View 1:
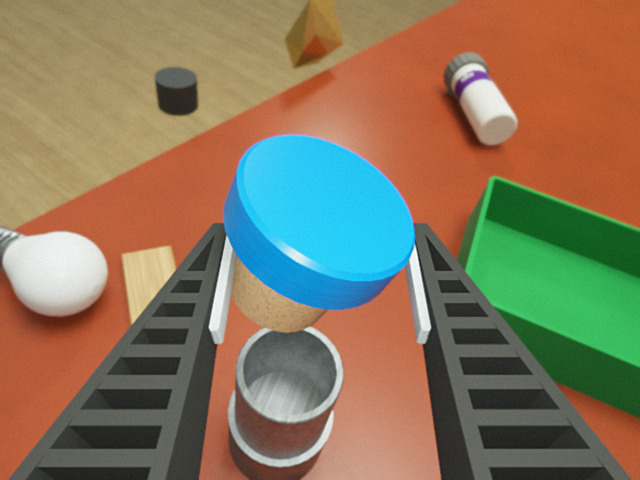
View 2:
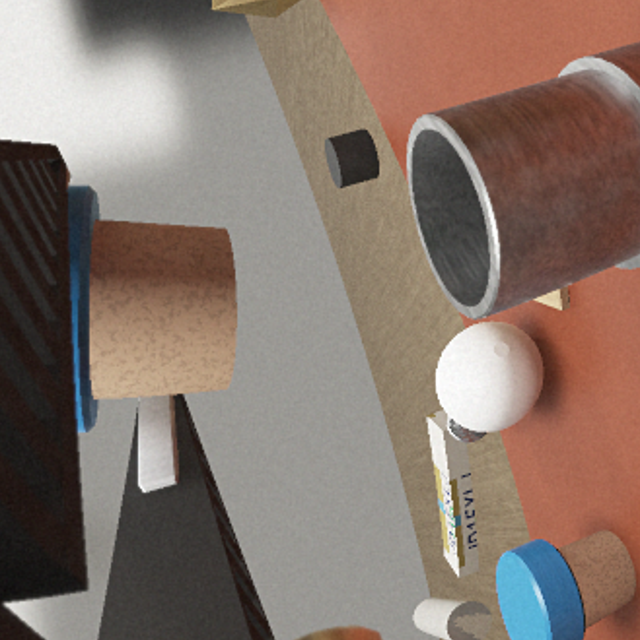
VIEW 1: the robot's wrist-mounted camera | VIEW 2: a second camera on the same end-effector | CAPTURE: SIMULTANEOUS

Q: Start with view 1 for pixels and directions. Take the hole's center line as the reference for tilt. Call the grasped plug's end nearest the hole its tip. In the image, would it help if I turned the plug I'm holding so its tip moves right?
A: Yes
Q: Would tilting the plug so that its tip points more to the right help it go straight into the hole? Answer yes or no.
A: yes
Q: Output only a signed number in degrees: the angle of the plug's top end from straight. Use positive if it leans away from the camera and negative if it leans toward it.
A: 2
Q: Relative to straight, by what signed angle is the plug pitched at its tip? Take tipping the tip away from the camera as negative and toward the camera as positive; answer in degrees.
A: +2°
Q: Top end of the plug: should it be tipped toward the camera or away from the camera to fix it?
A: toward
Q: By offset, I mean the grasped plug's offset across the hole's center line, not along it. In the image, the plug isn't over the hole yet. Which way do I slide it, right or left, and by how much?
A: Right, 7.0 mm
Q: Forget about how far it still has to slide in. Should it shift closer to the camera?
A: Yes
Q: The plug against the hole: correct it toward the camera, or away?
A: toward the camera
